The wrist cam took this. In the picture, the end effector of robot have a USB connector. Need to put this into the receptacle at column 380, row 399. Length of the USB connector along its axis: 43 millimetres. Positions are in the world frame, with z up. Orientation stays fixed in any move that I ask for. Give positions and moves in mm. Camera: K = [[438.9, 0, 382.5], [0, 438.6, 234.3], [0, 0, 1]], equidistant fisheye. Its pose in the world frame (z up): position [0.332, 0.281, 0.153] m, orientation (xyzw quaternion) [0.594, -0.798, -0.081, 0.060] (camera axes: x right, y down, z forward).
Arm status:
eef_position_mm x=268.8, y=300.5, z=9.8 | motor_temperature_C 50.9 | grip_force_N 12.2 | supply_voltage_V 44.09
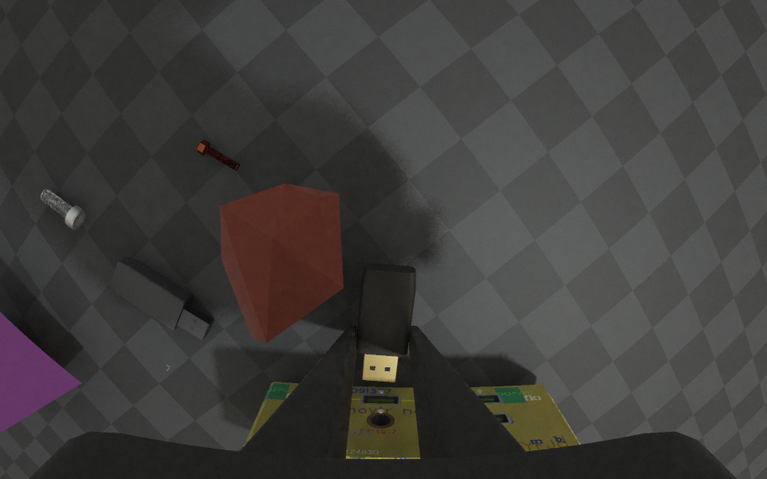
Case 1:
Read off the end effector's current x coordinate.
268.8
